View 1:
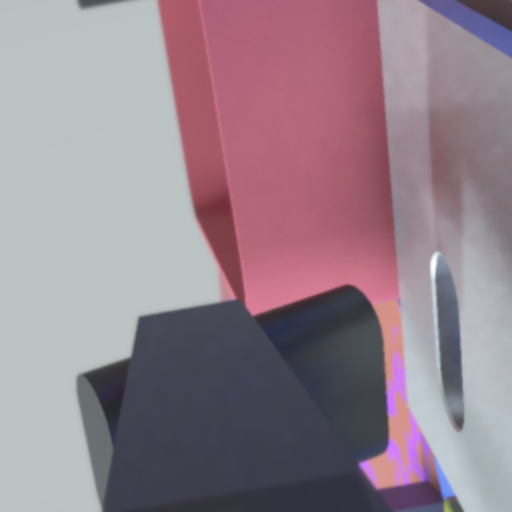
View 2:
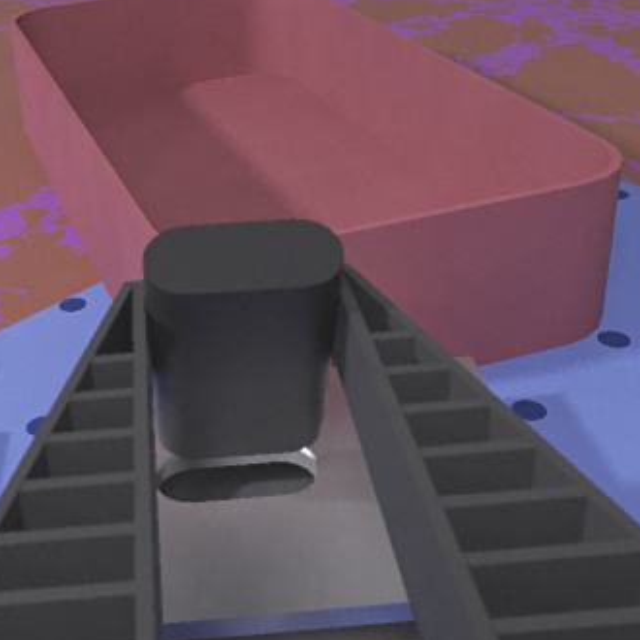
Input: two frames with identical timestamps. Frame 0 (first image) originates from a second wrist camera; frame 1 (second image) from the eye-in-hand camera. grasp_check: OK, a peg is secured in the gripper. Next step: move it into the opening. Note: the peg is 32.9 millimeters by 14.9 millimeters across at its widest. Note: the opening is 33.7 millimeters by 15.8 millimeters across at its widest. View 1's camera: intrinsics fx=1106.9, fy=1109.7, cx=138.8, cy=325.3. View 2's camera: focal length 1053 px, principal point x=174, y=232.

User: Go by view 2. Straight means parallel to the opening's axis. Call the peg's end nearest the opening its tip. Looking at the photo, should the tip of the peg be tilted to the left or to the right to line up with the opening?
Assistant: To the right.
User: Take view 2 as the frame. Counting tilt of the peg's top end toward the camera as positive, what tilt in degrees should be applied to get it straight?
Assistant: -20.3°
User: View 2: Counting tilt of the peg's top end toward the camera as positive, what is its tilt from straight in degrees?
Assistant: 20.3°
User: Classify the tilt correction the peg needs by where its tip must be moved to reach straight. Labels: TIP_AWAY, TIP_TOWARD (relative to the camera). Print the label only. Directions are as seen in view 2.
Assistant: TIP_TOWARD
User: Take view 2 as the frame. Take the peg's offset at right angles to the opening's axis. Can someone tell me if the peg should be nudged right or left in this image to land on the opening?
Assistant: It should be nudged left.
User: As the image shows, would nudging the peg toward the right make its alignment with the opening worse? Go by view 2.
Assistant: Yes
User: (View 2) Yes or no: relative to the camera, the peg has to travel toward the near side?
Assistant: No
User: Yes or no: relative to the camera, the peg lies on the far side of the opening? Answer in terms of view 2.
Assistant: No
